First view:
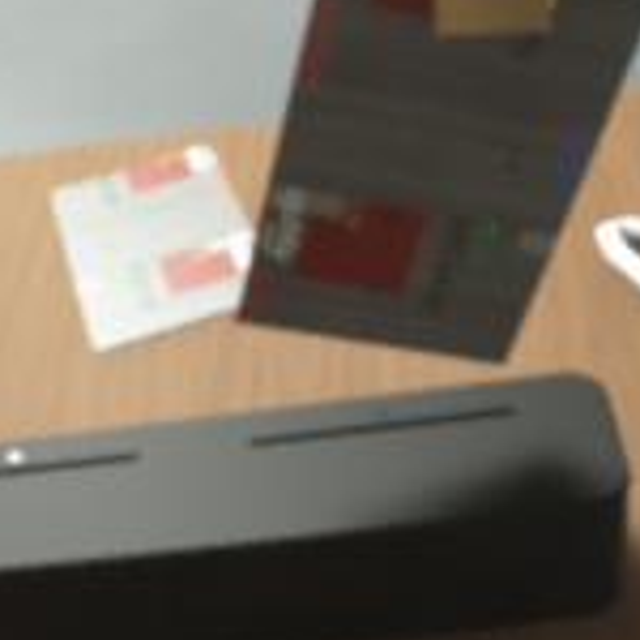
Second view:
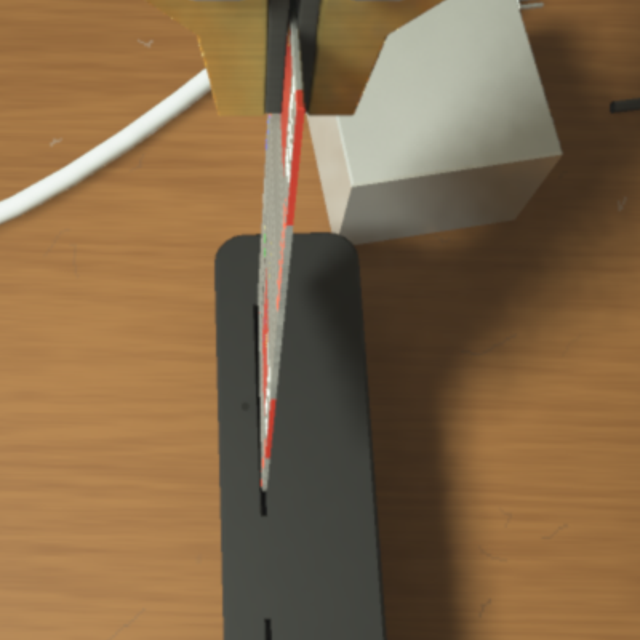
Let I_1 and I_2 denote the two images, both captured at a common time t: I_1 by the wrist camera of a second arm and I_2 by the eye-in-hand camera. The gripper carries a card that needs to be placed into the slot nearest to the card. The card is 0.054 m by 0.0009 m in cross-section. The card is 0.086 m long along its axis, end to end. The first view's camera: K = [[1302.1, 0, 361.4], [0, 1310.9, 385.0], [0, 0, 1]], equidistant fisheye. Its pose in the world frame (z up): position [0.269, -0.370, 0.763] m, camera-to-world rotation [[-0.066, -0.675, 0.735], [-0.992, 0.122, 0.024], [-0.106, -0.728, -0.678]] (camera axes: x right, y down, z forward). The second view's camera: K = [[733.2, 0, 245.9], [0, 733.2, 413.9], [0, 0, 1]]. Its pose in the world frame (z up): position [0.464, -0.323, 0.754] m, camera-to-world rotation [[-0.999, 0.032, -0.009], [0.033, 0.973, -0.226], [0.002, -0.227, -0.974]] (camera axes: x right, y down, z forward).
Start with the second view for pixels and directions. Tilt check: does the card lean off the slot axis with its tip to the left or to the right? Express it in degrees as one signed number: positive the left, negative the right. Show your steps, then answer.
Tip at [262, 381]
50 mm back along its center line: [274, 203]
If it were straight, that would be at [269, 293]
The difference has a component of 6.7 px to the right
At about 6.3 px/mm, that's 6.7 / 6.3 = 1.1 mm
Its rear end leans asin(1.1 / 50) = 1° that way, so its tip points to the left
Final answer: 1
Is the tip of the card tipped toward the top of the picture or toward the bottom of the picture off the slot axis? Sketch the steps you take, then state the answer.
Tip at [262, 381]
50 mm back along its center line: [274, 203]
If it were straight, that would be at [269, 293]
The difference has a component of 98.0 px toward the top of the picture
At about 5.81 px/mm, that's 98.0 / 5.81 = 16.9 mm
Its rear end leans asin(16.9 / 50) = 20° that way, so its tip points toward the bottom of the picture
Final answer: Down
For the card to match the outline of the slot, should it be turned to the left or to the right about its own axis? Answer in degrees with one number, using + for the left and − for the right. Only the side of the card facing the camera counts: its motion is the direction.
-2
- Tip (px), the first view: [372, 343]
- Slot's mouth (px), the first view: [382, 426]
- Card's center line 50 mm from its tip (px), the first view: [443, 129]
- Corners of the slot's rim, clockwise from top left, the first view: [255, 440], [508, 408], [509, 413], [255, 444]
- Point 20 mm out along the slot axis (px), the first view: [372, 353]
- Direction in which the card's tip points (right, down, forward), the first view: [-0.24, 0.70, 0.67]
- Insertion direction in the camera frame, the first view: [0.11, 0.73, 0.68]
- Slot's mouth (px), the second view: [260, 406]
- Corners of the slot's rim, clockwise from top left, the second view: [253, 307], [259, 307], [267, 511], [261, 511]
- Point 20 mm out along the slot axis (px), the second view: [262, 384]
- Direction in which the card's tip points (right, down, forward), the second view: [-0.02, 0.54, 0.84]
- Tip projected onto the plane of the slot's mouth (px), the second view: [260, 405]
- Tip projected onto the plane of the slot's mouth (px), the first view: [383, 426]
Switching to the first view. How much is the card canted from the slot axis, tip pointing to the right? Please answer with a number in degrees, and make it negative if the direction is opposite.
-20
